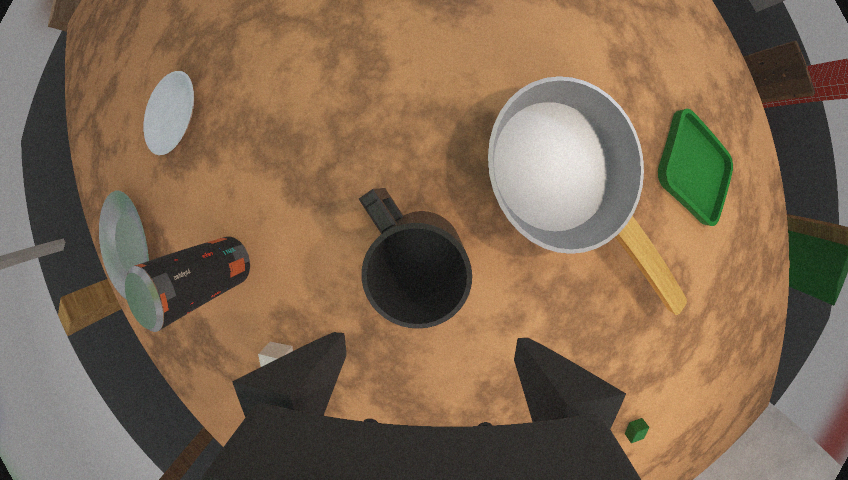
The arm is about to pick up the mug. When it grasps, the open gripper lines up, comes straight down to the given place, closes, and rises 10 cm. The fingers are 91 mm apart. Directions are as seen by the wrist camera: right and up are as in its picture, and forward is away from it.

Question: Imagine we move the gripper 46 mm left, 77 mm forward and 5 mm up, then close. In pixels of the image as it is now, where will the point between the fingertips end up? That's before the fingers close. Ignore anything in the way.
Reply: (368, 306)

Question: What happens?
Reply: A finger hits the mug on the way in.

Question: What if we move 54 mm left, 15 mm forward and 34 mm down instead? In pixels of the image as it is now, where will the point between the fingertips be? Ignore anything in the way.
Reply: (341, 387)

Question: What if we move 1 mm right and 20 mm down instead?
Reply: (431, 382)
